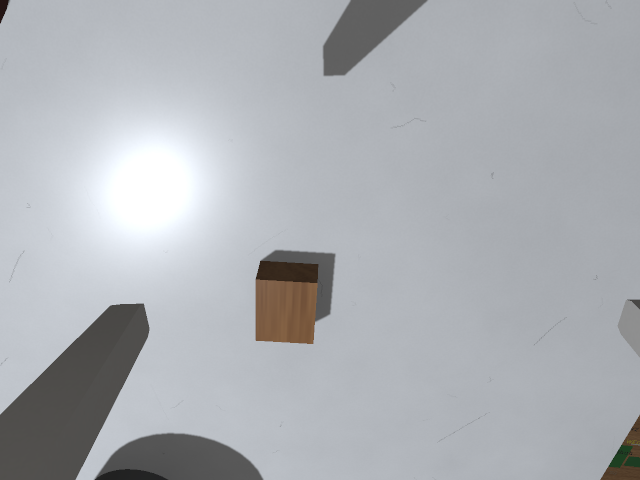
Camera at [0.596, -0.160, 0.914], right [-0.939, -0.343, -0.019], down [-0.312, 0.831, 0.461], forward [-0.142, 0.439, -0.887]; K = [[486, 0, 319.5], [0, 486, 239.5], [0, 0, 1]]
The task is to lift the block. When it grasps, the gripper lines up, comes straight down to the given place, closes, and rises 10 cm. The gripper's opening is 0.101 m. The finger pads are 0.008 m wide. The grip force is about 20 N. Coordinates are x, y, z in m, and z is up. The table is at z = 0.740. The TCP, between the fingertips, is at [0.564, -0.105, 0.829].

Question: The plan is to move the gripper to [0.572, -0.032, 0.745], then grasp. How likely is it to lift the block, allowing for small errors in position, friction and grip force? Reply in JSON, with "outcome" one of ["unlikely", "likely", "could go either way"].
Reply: {"outcome": "likely"}
